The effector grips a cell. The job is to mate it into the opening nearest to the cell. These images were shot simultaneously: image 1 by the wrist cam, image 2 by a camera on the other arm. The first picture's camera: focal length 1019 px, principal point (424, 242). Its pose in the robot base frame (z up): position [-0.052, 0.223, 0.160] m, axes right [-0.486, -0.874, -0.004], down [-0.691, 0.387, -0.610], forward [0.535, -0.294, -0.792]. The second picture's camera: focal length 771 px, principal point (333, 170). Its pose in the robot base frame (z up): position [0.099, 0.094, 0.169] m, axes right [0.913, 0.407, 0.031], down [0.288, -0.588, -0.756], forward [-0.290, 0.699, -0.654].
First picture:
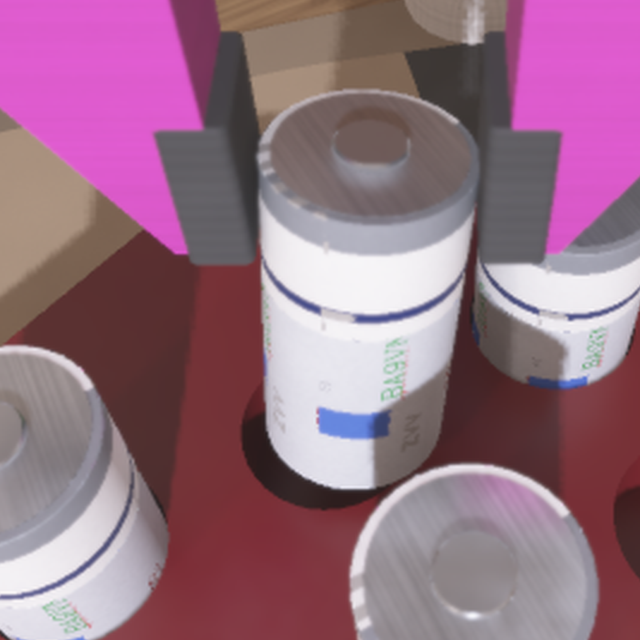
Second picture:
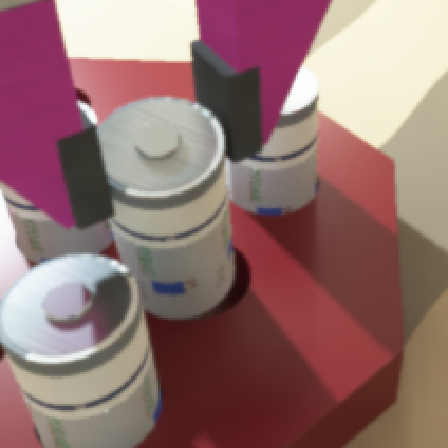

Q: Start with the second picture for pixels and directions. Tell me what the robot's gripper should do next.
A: Tilt the cell's top 11° away from the viewer, pivoting on its leading end. Move the cell 3.8 mm to the right and 1.0 mm away from the viewer. Then guide it straight in.
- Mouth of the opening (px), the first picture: (330, 425)
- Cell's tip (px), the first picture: (354, 416)
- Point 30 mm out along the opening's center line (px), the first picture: (312, 317)
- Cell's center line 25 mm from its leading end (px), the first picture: (361, 300)
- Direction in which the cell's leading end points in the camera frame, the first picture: [-0.09, 0.73, 0.67]
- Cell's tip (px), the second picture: (181, 272)
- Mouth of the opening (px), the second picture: (198, 277)
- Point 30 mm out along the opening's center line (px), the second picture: (186, 190)
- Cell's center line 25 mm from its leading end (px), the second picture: (171, 215)
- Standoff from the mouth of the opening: 4.0 mm
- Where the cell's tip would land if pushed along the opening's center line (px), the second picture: (183, 282)
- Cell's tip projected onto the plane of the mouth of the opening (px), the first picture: (355, 428)
